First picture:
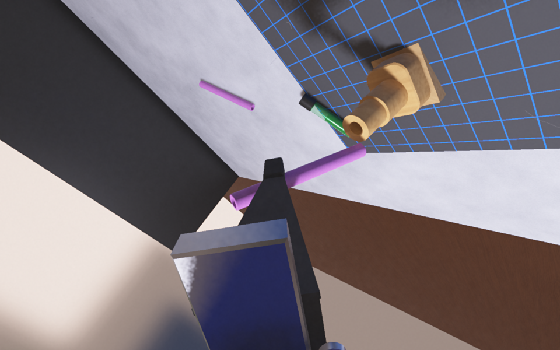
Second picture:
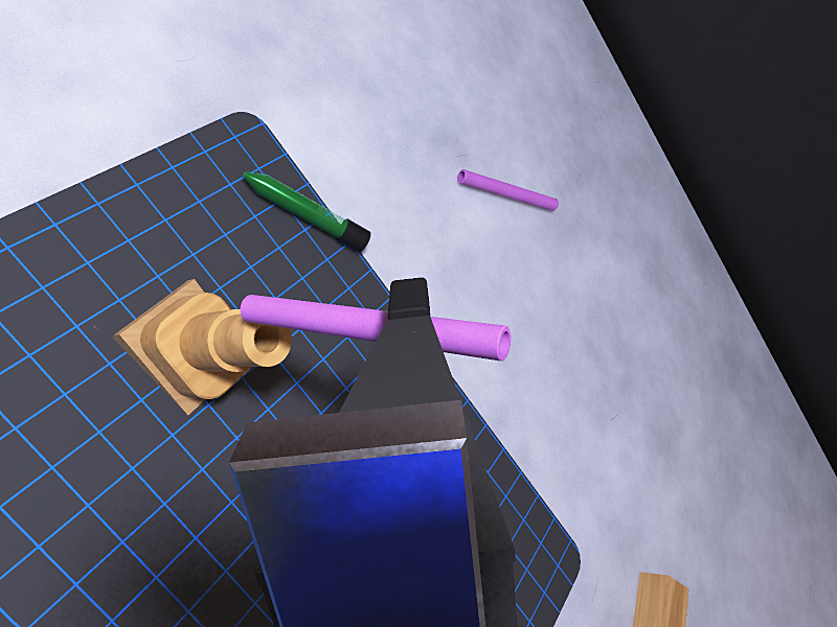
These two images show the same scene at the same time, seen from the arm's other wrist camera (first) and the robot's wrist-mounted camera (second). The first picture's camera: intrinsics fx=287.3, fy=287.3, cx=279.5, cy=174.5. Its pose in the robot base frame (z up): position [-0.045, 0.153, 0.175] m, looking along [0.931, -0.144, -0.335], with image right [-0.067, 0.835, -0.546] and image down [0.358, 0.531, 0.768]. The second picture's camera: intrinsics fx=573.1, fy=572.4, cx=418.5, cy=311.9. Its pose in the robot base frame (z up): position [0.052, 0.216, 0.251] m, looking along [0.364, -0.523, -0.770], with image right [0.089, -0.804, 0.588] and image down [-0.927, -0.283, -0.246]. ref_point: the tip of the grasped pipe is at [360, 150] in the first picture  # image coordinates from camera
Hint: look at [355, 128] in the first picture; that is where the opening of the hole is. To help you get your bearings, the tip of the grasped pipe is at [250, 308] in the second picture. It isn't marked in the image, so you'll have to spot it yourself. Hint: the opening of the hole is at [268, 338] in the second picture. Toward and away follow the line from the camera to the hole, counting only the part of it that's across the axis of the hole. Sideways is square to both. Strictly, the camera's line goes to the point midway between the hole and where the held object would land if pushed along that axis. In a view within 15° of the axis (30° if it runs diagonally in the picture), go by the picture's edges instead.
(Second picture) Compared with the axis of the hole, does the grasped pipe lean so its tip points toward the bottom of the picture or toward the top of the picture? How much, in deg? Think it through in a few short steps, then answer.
Tip at [250, 308]
50 mm back along its center line: [377, 326]
If it were straight, that would be at [346, 296]
The difference has a component of 32.2 px toward the bottom of the picture
At about 3.6 px/mm, that's 32.2 / 3.6 = 8.9 mm
Its tail end leans asin(8.9 / 50) = 10° that way, so its tip points toward the top of the picture
Final answer: 10° up
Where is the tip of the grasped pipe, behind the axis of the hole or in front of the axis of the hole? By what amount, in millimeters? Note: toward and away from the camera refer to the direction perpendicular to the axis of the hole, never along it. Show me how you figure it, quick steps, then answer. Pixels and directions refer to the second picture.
The second picture: tip at [250, 308], hole at [268, 338]
The first picture: tip at [360, 150], hole at [355, 128]
Let g be the gap along the axis, d the offset away from the second picture's camera, and s the offset downward in the second picture
s ≈ -10.7 mm
In the second picture it looks -5.0 mm out along the axis: 0.51 g + 0.86 d + 0.04 s = -5.0
In the first picture it looks 6.5 mm out along the axis: 0.75 g + 0.35 d - 0.56 s = 6.5
Solving: g = 4.4 mm, d = -7.9 mm
Final answer: 7.9 mm in front
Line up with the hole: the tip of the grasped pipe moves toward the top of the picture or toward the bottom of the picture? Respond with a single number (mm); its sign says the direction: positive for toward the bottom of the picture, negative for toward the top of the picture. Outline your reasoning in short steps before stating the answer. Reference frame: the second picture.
Tip at [250, 308], hole at [268, 338]
Gap along the axis ≈ 4.4 mm
Pushed straight in, it lands at [244, 309]
Its miss has a component of 31.4 px toward the top of the picture
Scale that way ≈ 2.94 px/mm
Offset = 31.4 / 2.94 = 10.7 mm
Final answer: 10.7
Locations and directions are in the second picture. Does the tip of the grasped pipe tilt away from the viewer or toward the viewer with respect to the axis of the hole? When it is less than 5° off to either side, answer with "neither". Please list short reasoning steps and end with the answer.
If it were straight, the grasped pipe would be seen about 30° from end-on
It's seen about 45° from end-on
Its tail end leans 45 - 30 = 15° away from the viewer, so its tip points toward the viewer
Final answer: Toward
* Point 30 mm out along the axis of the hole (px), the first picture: [326, 155]
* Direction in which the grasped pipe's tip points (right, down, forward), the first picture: [0.85, -0.34, 0.40]
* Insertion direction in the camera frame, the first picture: [0.68, -0.60, 0.42]
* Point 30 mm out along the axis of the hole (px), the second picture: [319, 336]
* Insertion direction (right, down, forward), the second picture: [-0.71, 0.06, 0.70]
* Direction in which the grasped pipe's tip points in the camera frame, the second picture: [-0.87, -0.10, 0.48]
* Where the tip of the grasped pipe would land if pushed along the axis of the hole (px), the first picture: [364, 146]
